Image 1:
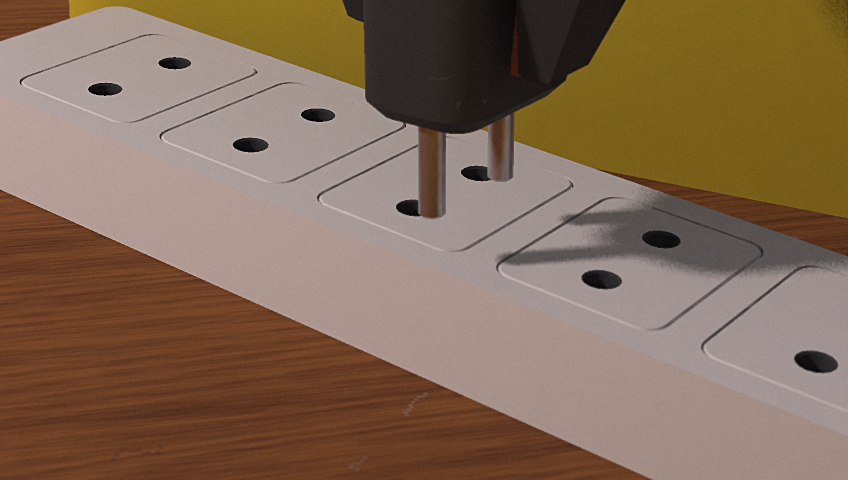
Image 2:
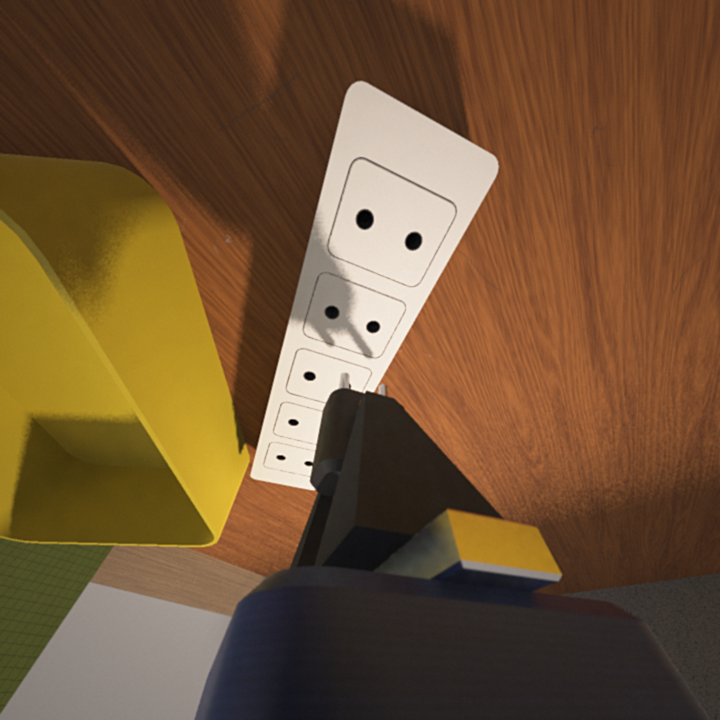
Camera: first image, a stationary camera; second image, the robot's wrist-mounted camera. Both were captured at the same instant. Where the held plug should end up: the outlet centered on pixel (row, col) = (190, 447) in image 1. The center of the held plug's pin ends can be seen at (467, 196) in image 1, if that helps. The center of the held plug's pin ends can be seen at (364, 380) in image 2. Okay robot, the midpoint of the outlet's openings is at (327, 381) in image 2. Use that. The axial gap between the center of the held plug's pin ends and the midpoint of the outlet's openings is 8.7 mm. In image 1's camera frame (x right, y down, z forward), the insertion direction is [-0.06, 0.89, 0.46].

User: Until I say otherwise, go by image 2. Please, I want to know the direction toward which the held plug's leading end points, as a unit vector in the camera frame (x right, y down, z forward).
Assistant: [0.03, -0.64, 0.77]
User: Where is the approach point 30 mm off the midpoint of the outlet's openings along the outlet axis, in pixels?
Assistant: (320, 428)
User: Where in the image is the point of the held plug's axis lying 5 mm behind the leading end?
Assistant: (364, 388)
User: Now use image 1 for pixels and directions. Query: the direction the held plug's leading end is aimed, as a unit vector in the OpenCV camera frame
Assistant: [0.01, 0.91, 0.41]
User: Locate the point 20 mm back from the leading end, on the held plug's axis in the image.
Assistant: (467, 78)
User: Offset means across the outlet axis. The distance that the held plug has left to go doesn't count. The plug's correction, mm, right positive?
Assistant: -3.3 mm
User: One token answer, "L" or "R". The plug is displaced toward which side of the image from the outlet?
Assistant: R
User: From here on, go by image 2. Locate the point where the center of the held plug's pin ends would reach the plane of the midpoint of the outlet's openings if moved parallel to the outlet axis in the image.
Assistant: (364, 369)
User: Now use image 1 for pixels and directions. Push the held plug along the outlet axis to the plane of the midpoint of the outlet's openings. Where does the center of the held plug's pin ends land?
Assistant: (463, 243)
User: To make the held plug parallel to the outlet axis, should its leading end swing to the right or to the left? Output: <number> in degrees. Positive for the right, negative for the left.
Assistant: -4
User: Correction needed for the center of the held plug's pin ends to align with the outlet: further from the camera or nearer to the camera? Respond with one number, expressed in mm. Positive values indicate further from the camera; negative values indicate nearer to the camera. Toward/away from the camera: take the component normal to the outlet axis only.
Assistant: 19.9
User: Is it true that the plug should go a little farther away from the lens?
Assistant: Yes
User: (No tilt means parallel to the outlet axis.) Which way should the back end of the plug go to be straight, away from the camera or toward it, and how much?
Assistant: Toward the camera, 3 degrees.
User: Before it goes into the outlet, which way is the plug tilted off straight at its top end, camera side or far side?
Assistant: Far side
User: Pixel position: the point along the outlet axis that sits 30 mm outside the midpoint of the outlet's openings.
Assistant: (459, 27)
